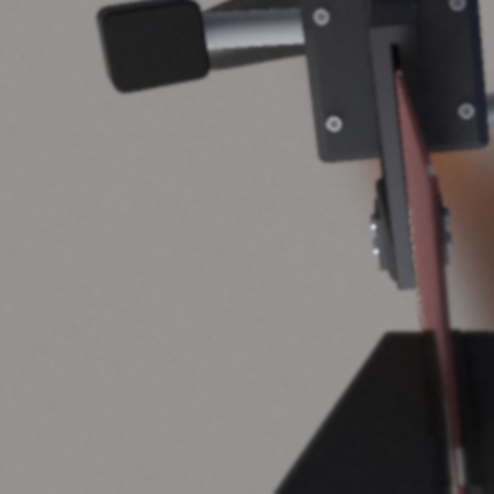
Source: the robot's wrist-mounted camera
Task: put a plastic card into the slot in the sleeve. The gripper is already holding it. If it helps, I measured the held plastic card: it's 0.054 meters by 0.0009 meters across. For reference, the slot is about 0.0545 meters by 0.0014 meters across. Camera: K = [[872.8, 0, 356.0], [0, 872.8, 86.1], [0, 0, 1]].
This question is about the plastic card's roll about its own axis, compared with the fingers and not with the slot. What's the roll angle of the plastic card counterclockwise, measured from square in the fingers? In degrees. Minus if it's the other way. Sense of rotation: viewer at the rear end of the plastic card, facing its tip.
5
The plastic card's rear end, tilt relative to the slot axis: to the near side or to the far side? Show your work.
If it were straight, the plastic card would be seen about 30° from end-on
It's seen about 17° from end-on
Its rear end leans 30 - 17 = 13° to the near side, so its tip points to the far side
So: near side
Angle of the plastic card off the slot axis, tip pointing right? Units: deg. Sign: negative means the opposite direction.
-2
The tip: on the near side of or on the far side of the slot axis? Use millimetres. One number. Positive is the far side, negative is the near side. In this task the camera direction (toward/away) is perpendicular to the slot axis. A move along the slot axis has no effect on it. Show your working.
Tip at [410, 200], slot at [407, 165]
Gap along the axis ≈ 7.3 mm
Pushed straight in, it lands at [408, 183]
Its miss has a component of 17.5 px to the far side
Scale that way ≈ 4.19 px/mm
Offset = 17.5 / 4.19 = 4.2 mm
So: 4.2
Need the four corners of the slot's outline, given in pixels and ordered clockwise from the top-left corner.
[391, 48], [398, 47], [420, 270], [414, 271]
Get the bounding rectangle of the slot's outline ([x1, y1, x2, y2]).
[391, 47, 420, 271]
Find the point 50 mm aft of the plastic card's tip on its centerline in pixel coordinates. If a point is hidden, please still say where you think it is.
[429, 295]
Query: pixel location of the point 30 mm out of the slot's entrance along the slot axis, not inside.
[413, 243]
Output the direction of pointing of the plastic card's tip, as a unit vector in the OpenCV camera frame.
[0.00, -0.15, 0.99]
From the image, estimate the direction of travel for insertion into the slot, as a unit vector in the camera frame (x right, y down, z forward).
[0.01, -0.38, 0.92]
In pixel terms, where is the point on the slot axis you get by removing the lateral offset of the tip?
[408, 182]
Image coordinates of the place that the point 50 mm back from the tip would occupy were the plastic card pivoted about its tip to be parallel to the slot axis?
[424, 366]
